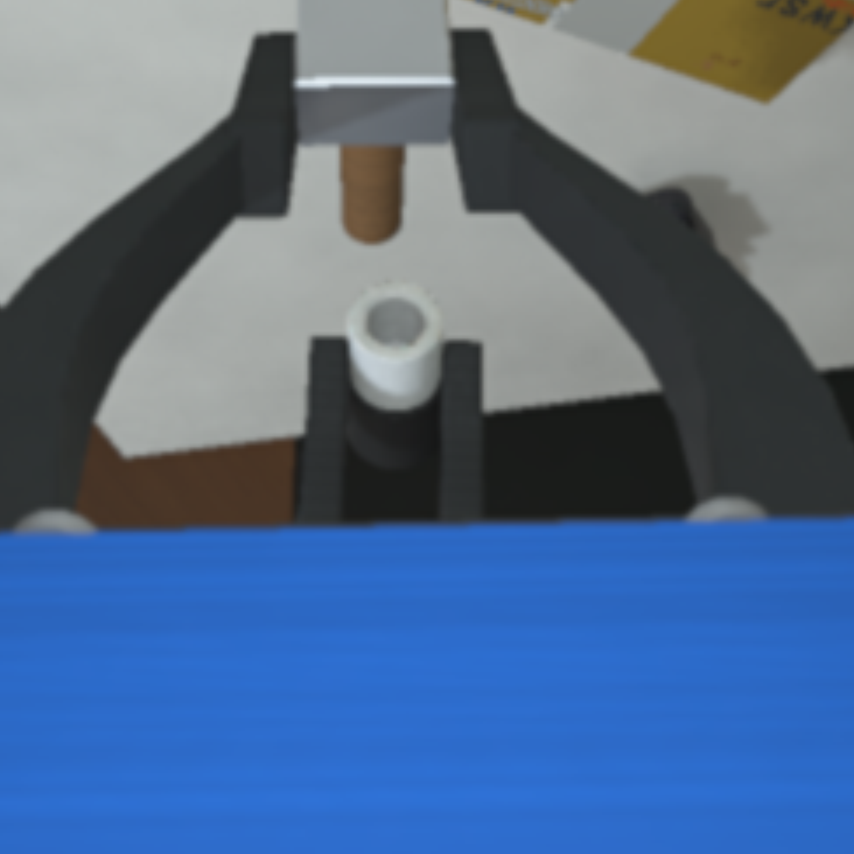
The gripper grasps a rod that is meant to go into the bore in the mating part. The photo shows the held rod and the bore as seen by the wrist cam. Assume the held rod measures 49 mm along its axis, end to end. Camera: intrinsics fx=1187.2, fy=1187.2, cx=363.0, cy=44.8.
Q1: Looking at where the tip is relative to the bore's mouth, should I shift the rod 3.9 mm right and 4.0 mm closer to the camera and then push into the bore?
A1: Not yet. Swing the rod's tail end 7 degrees farther from the camera, pivoting on its tip. Then make that move, and slide it straight in.
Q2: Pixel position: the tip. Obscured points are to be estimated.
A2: (372, 218)
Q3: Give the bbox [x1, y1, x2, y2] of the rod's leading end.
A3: [341, 192, 402, 244]
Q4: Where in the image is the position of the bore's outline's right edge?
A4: (425, 319)
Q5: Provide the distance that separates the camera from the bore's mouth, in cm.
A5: 21.7 cm
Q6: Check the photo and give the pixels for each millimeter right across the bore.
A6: 5.6
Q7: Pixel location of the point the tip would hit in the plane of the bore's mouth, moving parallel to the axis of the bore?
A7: (373, 300)
